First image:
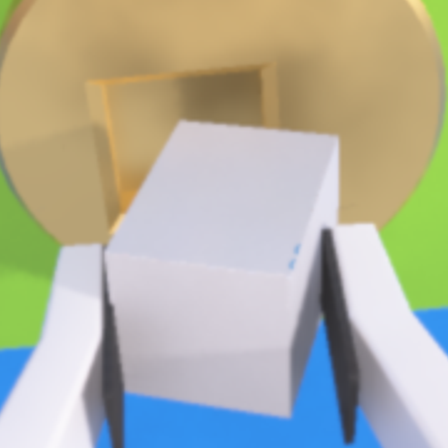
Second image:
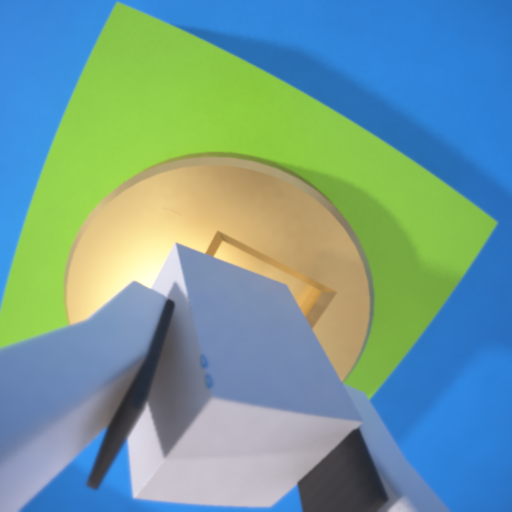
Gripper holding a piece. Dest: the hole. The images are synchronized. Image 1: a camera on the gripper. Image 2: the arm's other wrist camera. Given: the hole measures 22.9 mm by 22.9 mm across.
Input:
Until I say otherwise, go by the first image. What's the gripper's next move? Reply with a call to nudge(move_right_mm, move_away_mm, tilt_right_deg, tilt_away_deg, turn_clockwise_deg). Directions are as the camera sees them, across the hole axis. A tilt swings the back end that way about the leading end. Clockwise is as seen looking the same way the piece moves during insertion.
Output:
nudge(-9.4, -2.0, 18, 3, -2)

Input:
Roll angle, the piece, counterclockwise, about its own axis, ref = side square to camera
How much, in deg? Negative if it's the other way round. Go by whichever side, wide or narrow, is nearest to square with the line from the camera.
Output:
20

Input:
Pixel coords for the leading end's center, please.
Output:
[260, 195]

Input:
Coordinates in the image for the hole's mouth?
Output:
[189, 151]

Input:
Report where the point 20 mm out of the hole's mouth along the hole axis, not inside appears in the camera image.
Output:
[195, 234]

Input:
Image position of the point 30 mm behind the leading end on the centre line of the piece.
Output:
[202, 332]

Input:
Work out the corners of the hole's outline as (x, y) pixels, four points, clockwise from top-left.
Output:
[100, 92], [262, 76], [270, 207], [120, 221]

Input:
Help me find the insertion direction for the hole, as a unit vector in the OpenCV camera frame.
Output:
[-0.02, -0.60, 0.80]

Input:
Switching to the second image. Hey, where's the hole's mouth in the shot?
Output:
[246, 316]

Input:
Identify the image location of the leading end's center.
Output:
[203, 313]

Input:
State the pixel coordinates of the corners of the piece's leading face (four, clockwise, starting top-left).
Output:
[175, 241], [286, 284], [226, 368], [122, 340]

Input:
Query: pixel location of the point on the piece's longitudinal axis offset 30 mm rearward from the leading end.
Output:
[245, 458]

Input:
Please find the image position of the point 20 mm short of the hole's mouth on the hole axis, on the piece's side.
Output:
[245, 375]

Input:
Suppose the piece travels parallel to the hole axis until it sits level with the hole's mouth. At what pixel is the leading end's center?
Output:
[208, 289]

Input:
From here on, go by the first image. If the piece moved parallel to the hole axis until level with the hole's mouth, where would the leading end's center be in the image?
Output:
[254, 155]

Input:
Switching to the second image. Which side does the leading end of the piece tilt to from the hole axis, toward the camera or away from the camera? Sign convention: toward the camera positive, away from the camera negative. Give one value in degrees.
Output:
10
